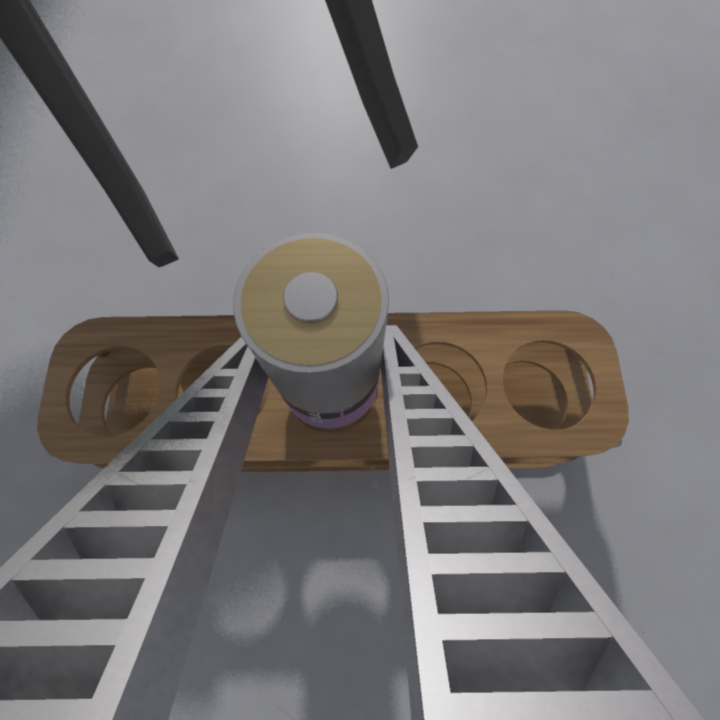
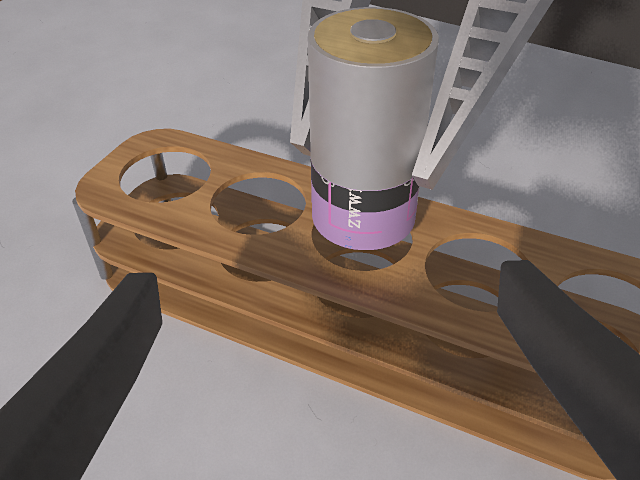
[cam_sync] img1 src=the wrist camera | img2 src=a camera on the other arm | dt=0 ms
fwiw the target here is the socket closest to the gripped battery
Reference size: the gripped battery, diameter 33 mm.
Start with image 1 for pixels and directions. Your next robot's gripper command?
It's lined up and straight, so slide it straight in.
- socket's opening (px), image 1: [331, 386]
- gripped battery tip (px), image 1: [329, 380]
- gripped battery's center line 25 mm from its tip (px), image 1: [324, 355]
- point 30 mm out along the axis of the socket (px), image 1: [325, 359]
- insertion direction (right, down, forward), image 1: [0.00, 0.31, 0.95]
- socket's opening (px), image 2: [362, 233]
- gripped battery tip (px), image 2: [363, 214]
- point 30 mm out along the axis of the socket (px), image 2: [366, 160]
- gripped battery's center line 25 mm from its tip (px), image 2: [366, 150]
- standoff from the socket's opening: 8.3 mm
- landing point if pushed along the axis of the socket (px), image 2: [362, 233]
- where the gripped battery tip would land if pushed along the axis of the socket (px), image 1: [331, 387]
